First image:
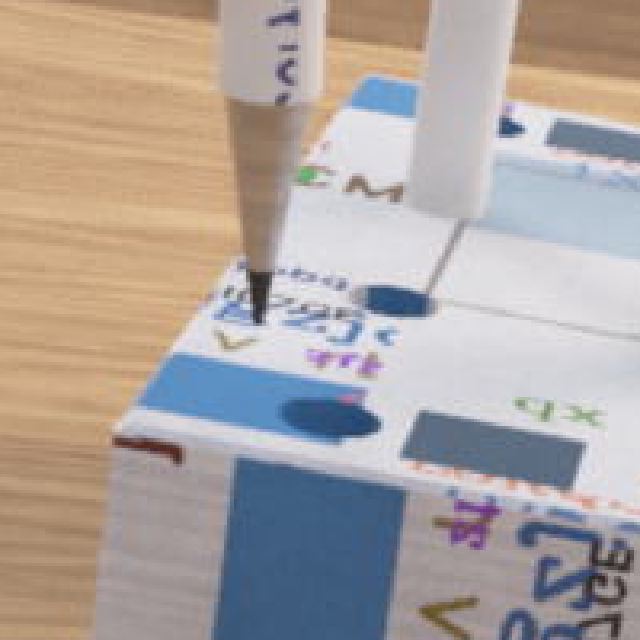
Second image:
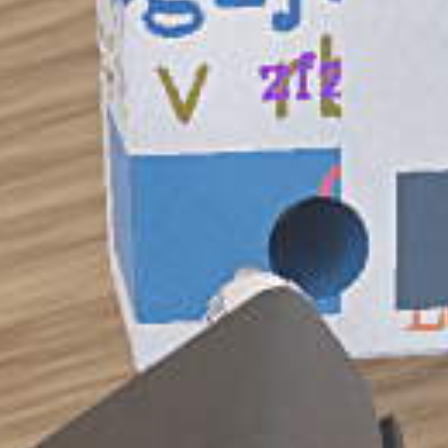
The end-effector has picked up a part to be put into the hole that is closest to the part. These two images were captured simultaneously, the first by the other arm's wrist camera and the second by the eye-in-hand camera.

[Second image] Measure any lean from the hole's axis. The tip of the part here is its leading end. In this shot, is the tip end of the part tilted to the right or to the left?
It's tilted to the right.
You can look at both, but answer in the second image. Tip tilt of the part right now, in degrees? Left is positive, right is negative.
-4.3°
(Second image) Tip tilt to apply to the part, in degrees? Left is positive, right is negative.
+4.3°
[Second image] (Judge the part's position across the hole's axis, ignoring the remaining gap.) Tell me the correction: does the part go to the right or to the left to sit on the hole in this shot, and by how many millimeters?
To the right, 7 millimeters
